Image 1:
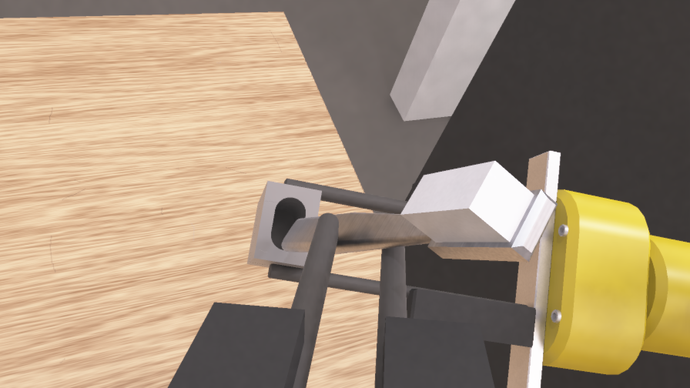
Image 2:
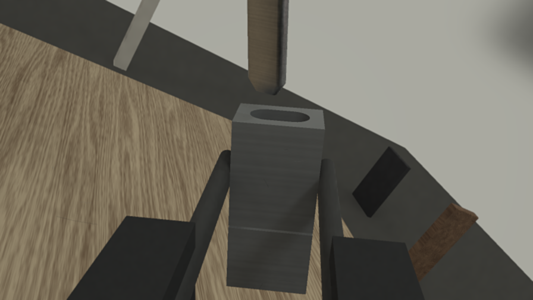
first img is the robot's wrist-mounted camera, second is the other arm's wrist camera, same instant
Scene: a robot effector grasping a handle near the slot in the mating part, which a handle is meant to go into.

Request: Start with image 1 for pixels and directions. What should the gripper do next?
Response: Swing the handle's rear end 12 degrees left and 4 degrees up in the image, pivoting on its leading end. Roll it 24 degrees counterclockwise, as seen from its rear end. Move the handle 4.7 mm up in the image. Then push it straight in.

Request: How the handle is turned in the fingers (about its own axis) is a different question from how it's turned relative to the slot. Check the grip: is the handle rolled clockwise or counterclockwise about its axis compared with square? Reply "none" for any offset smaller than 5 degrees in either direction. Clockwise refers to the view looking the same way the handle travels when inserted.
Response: Clockwise
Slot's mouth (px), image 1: (288, 223)
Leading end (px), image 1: (290, 235)
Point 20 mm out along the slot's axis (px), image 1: (295, 217)
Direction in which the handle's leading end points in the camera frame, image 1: [-0.40, 0.08, 0.91]
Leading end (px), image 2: (266, 91)
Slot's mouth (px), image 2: (279, 115)
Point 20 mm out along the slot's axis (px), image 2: (284, 52)
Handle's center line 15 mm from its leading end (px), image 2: (267, 45)
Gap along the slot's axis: 7.6 mm
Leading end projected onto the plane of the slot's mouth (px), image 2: (265, 114)
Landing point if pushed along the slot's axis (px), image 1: (288, 237)

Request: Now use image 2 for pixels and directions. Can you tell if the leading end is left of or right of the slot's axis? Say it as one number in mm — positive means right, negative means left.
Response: -4.7

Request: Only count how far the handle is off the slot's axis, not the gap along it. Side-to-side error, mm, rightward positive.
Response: -4.7 mm
